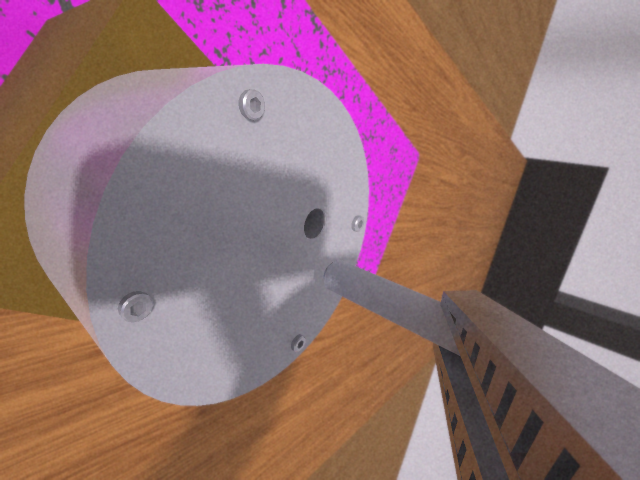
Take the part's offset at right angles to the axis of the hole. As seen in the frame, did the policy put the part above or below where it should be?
Below

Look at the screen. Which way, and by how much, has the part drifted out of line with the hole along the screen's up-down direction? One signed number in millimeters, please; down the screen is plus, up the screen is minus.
+13 mm

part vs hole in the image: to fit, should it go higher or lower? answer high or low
high
